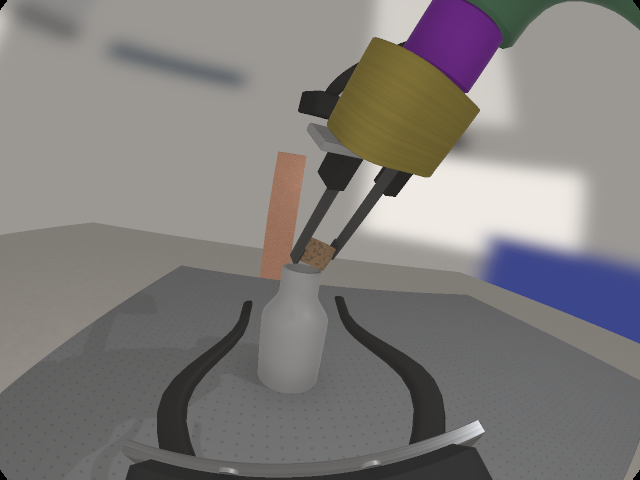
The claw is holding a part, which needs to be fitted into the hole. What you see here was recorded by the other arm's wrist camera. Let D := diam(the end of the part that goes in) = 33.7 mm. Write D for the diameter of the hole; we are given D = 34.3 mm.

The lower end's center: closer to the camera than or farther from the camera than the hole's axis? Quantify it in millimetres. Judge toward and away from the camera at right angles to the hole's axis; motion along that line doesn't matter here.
Hard to tell from this view: somewhere between 23.0 mm closer and 3.0 mm closer. I'd look again from closer, or from another side.
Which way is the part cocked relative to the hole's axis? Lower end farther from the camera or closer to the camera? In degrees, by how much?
Closer, 11 deg
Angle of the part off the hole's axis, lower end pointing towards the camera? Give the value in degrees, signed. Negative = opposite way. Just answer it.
11
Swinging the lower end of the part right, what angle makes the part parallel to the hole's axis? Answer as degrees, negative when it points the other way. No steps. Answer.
16
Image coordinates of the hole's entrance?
x=302, y=268
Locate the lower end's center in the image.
x=309, y=264
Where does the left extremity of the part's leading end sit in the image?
x=295, y=258
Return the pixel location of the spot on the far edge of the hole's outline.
x=302, y=264
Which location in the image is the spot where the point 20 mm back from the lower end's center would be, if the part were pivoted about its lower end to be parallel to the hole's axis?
x=312, y=244
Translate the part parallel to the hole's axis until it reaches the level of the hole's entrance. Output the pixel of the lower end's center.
x=308, y=271
